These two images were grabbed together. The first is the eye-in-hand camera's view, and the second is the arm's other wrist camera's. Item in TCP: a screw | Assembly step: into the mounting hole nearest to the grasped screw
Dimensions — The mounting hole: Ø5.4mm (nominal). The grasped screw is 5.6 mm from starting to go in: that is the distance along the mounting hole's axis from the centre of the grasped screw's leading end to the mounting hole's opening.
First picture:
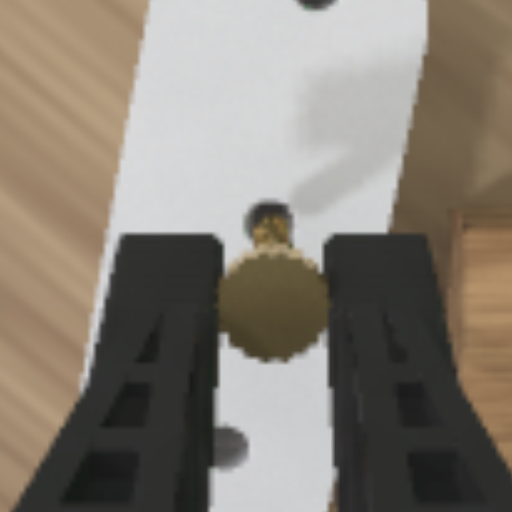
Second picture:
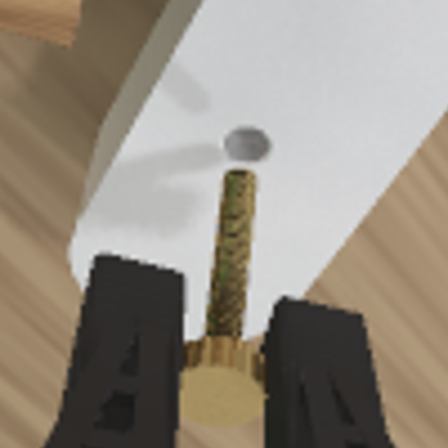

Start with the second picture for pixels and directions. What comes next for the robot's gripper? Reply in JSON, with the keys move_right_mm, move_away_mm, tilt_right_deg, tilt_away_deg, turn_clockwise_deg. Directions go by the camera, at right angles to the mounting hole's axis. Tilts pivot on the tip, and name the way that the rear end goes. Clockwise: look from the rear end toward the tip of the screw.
{"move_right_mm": 0.3, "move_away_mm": -0.2, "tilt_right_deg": 0, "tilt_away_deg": 0, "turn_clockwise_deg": 0}
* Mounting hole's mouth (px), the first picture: [270, 224]
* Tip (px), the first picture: [272, 232]
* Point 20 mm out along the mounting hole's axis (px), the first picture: [269, 263]
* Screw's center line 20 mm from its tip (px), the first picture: [273, 275]
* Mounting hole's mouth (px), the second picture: [246, 146]
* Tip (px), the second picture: [240, 179]
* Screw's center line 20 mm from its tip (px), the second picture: [226, 308]
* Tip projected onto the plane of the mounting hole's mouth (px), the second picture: [243, 147]
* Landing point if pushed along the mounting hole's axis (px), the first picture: [272, 222]
